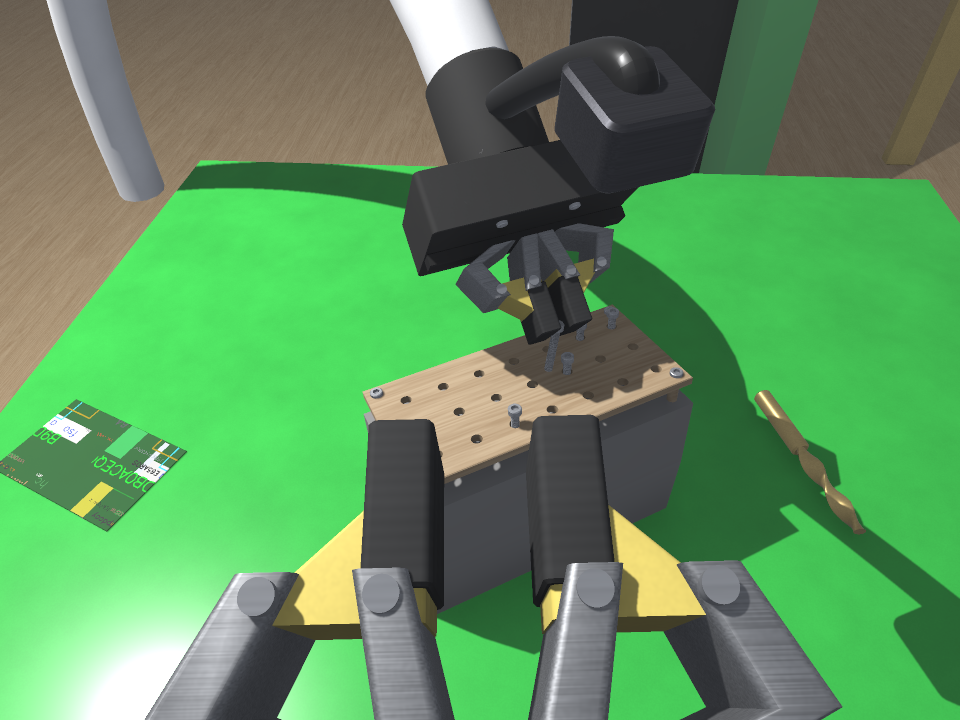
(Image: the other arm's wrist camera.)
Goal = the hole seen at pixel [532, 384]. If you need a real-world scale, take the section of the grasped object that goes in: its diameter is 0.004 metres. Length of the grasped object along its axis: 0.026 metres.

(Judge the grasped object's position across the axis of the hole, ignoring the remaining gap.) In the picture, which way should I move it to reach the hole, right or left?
left
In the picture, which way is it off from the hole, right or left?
right
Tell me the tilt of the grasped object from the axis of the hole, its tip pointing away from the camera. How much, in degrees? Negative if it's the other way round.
-4
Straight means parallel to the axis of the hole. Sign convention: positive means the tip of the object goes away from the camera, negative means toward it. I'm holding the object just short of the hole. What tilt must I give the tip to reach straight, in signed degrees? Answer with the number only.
4
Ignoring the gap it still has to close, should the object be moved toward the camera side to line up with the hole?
Yes
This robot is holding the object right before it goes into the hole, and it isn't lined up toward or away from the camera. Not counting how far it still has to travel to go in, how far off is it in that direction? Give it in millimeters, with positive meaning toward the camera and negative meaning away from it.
-3.9 mm
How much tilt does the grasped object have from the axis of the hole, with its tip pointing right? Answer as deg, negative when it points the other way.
-9
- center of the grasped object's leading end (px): (548, 369)
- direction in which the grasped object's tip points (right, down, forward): [-0.10, 0.79, 0.60]
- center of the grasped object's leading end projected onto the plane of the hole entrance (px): (548, 378)
